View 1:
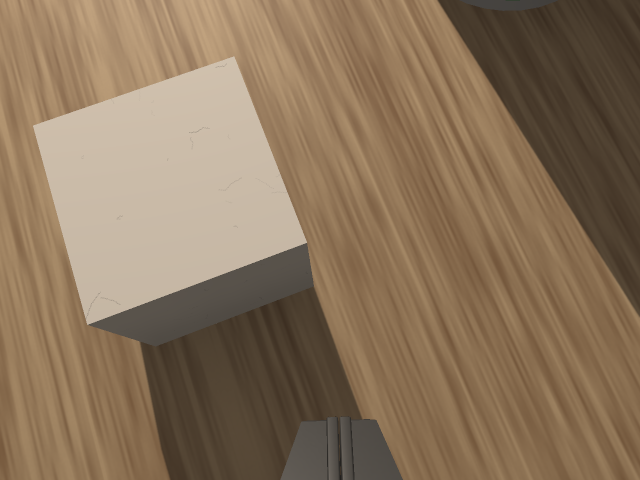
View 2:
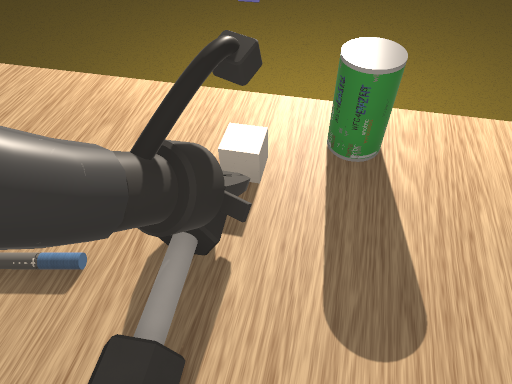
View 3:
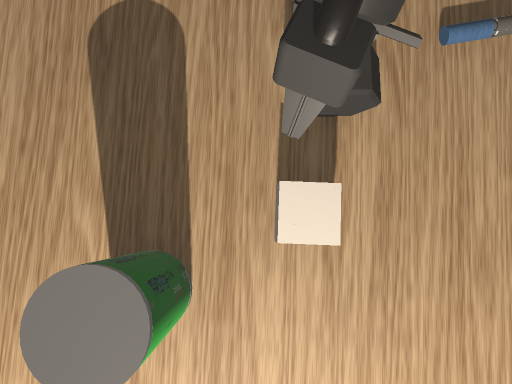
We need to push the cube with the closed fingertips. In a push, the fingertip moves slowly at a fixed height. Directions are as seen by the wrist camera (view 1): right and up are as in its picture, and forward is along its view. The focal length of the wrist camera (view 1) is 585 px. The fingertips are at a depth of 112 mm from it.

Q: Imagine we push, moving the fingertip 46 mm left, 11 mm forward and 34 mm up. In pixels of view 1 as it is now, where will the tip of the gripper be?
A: [117, 256]

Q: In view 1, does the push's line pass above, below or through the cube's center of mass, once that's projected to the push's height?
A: Below it

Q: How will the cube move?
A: It slides, and turns clockwise by about 30° (seen from above).
